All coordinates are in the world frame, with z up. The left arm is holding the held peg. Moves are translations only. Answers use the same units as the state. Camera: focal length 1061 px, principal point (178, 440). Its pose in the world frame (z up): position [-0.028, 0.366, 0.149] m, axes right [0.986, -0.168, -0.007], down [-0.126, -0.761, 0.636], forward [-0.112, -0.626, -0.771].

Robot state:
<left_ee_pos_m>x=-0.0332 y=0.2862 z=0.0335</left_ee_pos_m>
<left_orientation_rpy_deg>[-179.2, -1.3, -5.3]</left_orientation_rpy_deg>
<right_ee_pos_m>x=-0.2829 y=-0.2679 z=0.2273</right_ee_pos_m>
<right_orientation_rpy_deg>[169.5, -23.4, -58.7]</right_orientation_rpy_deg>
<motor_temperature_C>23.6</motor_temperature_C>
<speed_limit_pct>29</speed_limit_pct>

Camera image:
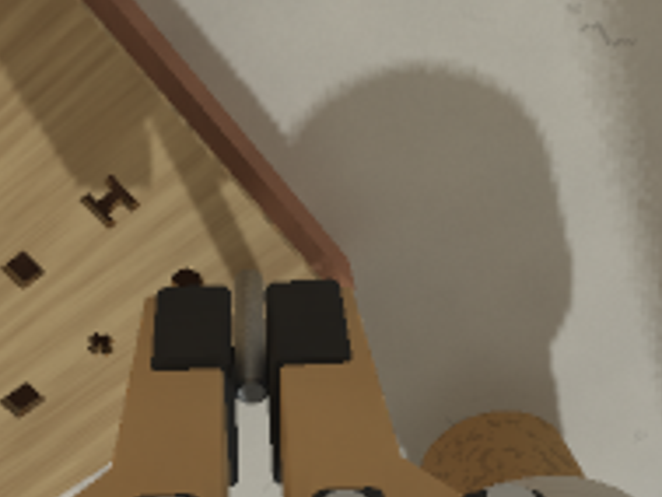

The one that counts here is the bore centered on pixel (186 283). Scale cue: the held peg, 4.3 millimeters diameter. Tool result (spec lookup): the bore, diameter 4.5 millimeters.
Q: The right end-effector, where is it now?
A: x=-0.2829 y=-0.2679 z=0.2273

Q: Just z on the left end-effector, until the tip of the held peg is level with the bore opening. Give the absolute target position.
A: x=-0.0332 y=0.2862 z=0.0333
